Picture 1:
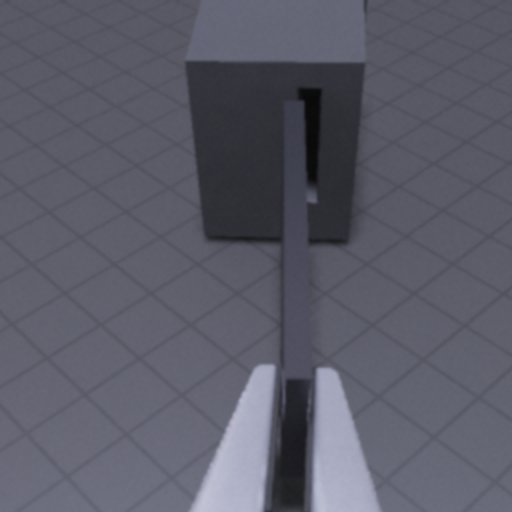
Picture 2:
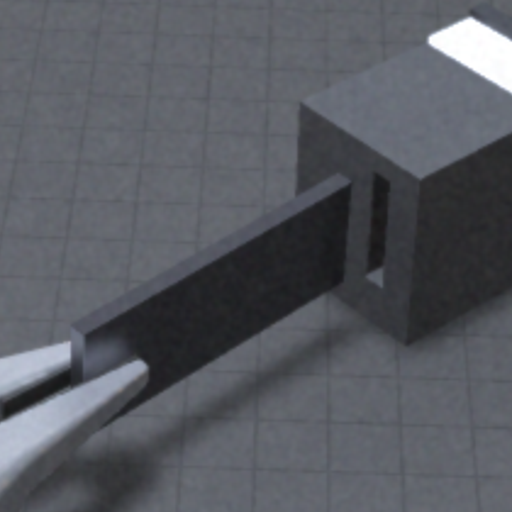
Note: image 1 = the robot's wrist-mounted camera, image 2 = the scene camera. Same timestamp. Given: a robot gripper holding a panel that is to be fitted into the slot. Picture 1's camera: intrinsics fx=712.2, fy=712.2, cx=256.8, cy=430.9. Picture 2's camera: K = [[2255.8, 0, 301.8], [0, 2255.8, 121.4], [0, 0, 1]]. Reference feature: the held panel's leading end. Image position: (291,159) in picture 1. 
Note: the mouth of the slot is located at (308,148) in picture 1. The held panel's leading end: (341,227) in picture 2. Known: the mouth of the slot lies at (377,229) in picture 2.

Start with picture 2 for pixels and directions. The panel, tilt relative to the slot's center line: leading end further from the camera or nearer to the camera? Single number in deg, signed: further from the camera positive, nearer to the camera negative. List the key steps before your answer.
If it were straight, the panel would be seen about 55° from end-on
It's seen about 53° from end-on
Its rear end leans 55 - 53 = 2° nearer to the camera, so its leading end points further from the camera
Answer: 2

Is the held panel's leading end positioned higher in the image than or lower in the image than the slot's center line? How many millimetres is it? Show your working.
Leading end at (341,227), slot at (377,229)
Gap along the axis ≈ 7.2 mm
Pushed straight in, it lands at (367,214)
Its miss has a component of 18.2 px toward the top of the picture
Scale that way ≈ 4.86 px/mm
Offset = 18.2 / 4.86 = 3.7 mm
Answer: 3.7 mm higher

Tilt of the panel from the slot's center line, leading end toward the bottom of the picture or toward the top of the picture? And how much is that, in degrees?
3° up

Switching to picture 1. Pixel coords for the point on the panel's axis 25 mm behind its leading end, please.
(292,236)

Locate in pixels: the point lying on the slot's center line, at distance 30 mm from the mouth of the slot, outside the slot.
(302,237)

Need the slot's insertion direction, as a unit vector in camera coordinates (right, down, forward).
[0.08, -0.81, 0.59]

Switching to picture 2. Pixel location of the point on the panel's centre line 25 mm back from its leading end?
(254,279)

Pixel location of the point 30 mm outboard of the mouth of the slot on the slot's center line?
(268,286)

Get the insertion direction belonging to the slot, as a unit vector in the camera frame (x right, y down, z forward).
[0.74, -0.35, 0.57]

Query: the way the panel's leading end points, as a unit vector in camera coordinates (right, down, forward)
[0.70, -0.38, 0.60]

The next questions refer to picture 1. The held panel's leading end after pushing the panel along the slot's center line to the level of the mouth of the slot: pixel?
(293,140)

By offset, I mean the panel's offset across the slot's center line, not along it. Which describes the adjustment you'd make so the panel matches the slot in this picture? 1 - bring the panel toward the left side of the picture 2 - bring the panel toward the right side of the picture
2

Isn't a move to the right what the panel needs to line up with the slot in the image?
Yes

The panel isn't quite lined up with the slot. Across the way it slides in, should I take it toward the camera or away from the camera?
away

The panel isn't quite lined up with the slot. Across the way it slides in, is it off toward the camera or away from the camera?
toward
